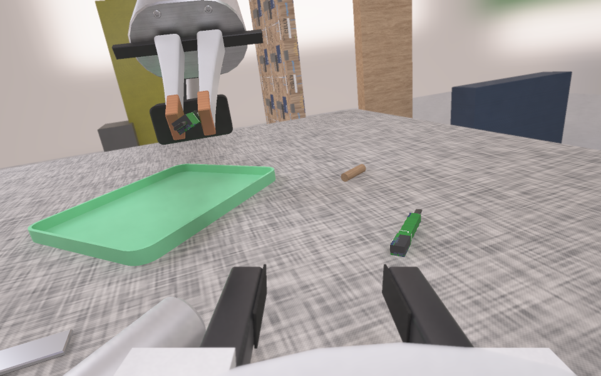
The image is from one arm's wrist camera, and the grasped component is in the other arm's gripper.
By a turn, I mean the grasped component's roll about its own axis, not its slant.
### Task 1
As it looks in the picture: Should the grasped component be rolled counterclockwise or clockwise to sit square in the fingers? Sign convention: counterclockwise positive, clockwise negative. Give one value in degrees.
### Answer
-26.0
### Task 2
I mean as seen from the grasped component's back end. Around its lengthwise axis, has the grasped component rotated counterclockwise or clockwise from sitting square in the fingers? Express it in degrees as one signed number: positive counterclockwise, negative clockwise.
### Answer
-26.0
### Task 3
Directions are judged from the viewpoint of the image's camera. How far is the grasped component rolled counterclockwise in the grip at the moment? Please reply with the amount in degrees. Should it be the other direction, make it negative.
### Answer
26.0
